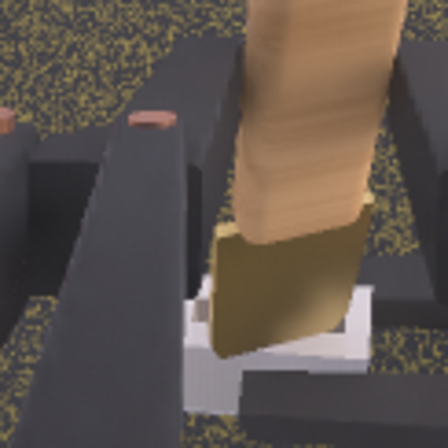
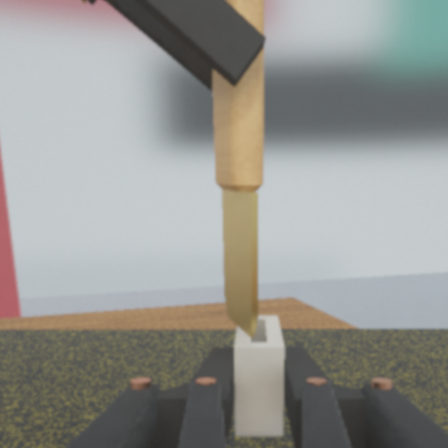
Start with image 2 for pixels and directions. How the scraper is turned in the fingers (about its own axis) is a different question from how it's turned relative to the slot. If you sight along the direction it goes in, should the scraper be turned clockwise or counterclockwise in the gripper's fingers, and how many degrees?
Clockwise, 18 degrees

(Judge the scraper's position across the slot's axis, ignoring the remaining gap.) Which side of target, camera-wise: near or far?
Near.

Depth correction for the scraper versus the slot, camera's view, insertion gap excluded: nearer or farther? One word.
farther

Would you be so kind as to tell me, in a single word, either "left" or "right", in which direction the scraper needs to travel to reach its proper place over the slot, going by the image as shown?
right

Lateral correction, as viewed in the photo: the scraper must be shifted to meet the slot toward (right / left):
Right

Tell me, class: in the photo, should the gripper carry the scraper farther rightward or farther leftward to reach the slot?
It should carry it farther rightward.

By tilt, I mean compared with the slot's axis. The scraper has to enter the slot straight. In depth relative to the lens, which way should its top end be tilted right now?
Away from the lens

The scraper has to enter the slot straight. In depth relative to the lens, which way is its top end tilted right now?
Toward the lens

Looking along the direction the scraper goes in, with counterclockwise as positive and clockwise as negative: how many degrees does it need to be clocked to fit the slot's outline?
-22°
